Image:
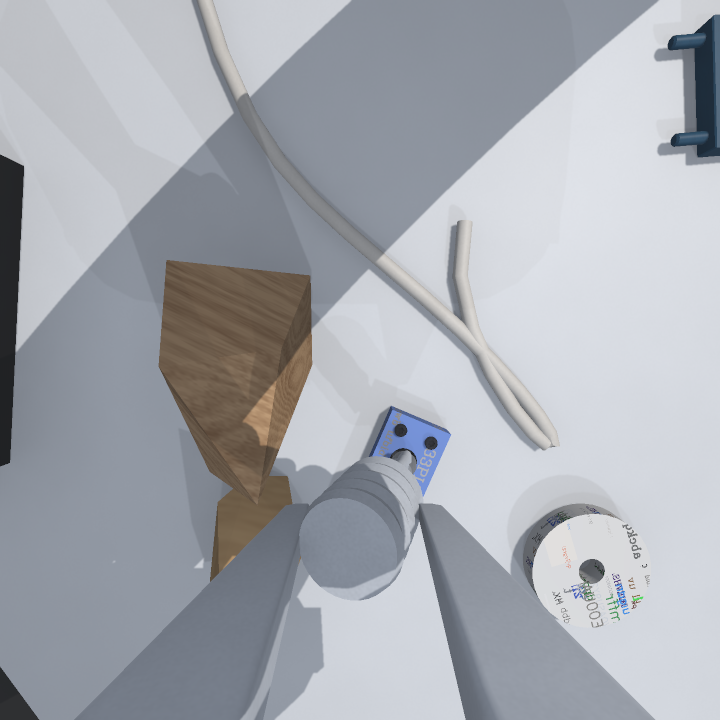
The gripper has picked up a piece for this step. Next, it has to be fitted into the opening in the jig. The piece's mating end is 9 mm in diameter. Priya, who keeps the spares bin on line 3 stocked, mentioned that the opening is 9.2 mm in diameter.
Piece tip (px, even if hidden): (404, 462)
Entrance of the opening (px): (403, 461)
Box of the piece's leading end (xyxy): [394, 452, 415, 473]
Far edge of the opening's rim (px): (406, 473)
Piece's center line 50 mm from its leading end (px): (362, 524)
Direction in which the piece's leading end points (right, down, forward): [0.30, -0.06, 0.95]
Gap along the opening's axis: 3 mm
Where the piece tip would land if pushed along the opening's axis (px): (403, 460)
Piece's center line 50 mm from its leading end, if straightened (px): (426, 531)
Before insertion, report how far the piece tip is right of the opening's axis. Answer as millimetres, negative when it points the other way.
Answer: 0
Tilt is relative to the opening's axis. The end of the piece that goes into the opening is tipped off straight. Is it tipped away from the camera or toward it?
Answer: away
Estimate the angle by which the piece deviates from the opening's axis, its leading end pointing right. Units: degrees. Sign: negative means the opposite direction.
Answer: 16
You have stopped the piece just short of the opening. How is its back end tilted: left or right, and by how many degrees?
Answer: Left, 16°
